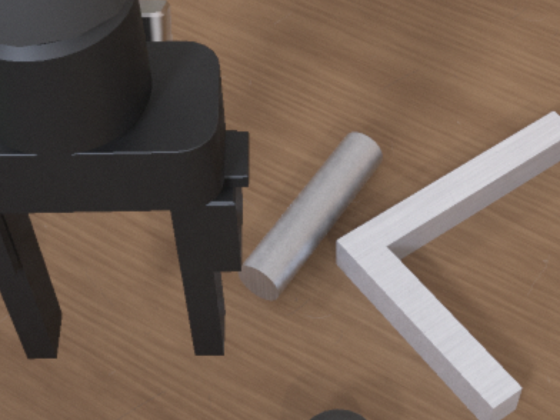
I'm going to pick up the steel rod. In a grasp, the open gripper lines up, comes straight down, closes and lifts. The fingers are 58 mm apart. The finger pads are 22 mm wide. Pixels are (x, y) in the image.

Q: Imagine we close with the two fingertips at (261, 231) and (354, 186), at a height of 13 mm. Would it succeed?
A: No
